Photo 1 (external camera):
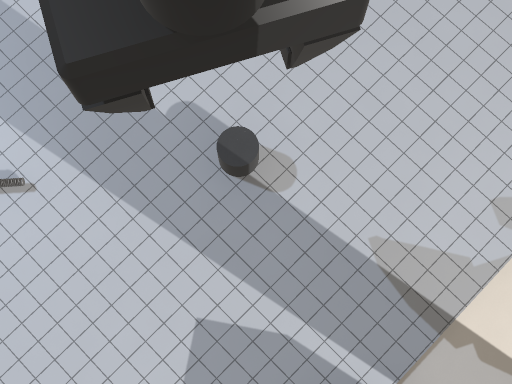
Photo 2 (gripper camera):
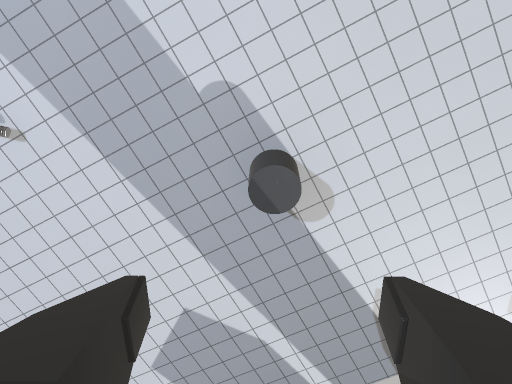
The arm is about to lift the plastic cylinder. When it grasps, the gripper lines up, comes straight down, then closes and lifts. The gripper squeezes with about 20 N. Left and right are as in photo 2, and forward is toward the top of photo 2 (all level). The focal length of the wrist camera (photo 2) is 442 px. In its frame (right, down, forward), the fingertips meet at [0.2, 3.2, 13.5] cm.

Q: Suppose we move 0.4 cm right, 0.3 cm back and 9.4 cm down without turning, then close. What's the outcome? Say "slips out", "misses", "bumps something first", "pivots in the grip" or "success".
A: misses

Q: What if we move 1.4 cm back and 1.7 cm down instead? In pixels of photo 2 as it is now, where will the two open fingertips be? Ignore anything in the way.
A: [163, 298] and [364, 298]

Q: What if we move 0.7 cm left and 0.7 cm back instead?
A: [128, 314] and [354, 315]

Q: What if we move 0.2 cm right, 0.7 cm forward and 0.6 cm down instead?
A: [158, 268] and [386, 268]

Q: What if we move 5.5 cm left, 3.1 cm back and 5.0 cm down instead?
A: [58, 282] and [219, 283]

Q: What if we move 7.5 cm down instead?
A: [187, 195] and [341, 195]

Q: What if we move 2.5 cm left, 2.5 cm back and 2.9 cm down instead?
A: [107, 302] and [289, 303]

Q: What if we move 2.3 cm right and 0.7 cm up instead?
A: [220, 312] and [465, 313]
